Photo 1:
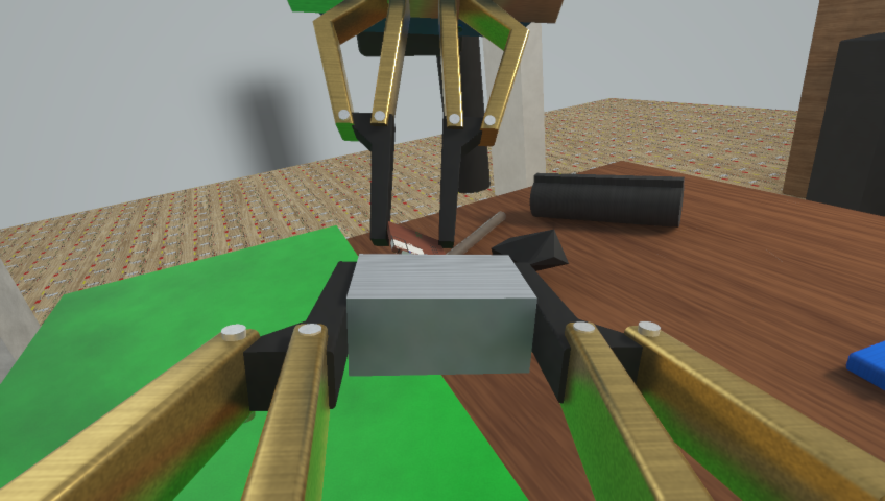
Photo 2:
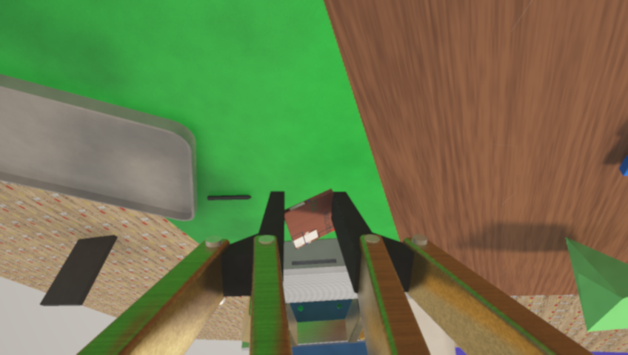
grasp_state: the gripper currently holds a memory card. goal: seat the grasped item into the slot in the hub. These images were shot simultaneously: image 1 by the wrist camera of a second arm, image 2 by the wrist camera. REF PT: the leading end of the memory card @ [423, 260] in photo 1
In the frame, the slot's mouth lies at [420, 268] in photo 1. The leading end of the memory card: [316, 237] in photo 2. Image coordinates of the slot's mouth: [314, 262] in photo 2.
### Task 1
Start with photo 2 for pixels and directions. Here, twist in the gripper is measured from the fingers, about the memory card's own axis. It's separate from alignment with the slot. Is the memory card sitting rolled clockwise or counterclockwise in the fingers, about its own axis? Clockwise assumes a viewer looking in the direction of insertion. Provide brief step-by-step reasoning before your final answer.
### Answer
Across its leading end, its midline runs from [295, 248] to [337, 227]
Square in the fingers, that would run from [293, 240] to [339, 235]
So it's rolled about 23° counterclockwise
Answer: counterclockwise
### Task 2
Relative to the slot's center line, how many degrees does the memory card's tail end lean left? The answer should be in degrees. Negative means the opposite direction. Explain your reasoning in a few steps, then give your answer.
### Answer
Leading end at [316, 237]
30 mm back along its center line: [308, 203]
If it were straight, that would be at [315, 200]
The difference has a component of 7.2 px left
At about 2.27 px/mm, that's 7.2 / 2.27 = 3.2 mm
Its tail end leans asin(3.2 / 30) = 6° that way, so its leading end points right
Answer: 6
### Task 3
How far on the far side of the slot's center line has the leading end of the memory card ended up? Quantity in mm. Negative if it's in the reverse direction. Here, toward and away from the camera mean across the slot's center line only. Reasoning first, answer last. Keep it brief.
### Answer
Photo 2: leading end at [316, 237], slot at [314, 262]
Photo 1: leading end at [423, 260], slot at [420, 268]
Let g be the gap along the axis, d the offset away from photo 2's camera, and s the offset to the right in photo 2
s ≈ 1.5 mm
In photo 2 it looks 12.0 mm out along the axis: 0.49 g + 0.87 d - 0.01 s = 12.0
In photo 1 it looks 3.2 mm out along the axis: 0.35 g - 0.94 d - 0.07 s = 3.2
Solving: g = 18.5 mm, d = 3.4 mm
Answer: 3.4
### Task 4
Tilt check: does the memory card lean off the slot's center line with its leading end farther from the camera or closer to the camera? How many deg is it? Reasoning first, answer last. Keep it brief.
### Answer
If it were straight, the memory card would be seen about 33° from end-on
It's seen about 31° from end-on
Its tail end leans 33 - 31 = 2° closer to the camera, so its leading end points farther from the camera
Answer: 2 degrees farther
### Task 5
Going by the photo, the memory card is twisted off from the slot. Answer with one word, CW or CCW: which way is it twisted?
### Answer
CCW
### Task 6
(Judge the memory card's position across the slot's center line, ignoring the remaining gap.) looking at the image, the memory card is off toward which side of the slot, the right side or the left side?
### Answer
the right side
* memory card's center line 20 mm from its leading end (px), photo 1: [416, 241]
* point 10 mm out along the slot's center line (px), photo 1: [419, 259]
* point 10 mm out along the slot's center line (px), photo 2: [313, 252]
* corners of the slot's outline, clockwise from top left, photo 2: [291, 261], [336, 258], [336, 262], [291, 265]
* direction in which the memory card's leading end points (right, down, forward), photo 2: [0.11, 0.63, 0.77]
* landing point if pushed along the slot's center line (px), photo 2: [316, 256]
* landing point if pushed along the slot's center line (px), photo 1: [425, 278]
